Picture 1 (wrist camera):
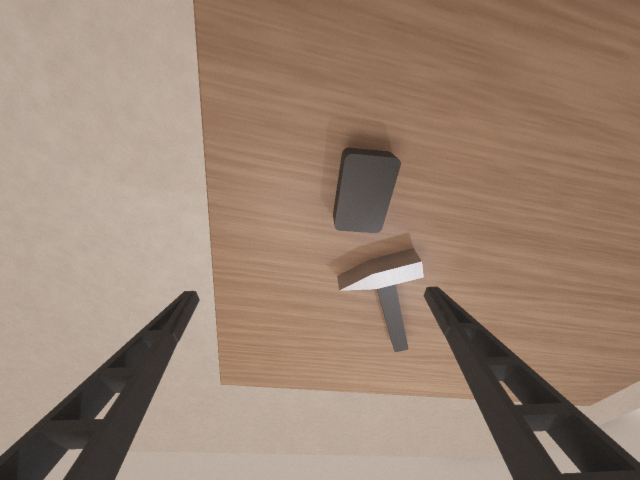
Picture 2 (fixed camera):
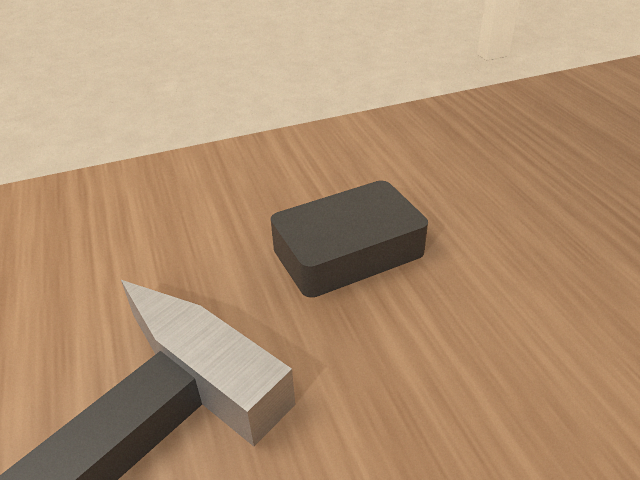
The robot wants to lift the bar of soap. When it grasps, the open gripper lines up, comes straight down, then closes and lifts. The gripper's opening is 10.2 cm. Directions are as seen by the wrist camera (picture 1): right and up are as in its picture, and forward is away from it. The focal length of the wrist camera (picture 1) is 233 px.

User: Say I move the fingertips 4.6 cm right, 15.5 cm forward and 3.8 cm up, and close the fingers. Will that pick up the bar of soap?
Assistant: No.

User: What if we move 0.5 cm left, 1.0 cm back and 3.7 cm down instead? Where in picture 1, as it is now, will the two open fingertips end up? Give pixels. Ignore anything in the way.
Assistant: (173, 394) and (423, 386)

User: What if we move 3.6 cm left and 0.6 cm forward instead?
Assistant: (129, 292) and (345, 288)

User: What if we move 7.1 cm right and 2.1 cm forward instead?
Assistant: (352, 286) and (538, 282)

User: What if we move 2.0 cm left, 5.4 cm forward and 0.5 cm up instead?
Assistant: (210, 269) and (360, 267)

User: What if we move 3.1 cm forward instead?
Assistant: (226, 282) and (401, 279)

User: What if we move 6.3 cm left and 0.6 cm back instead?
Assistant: (40, 298) and (284, 294)

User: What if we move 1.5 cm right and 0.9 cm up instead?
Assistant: (232, 274) and (457, 270)

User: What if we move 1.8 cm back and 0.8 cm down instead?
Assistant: (171, 329) and (446, 323)
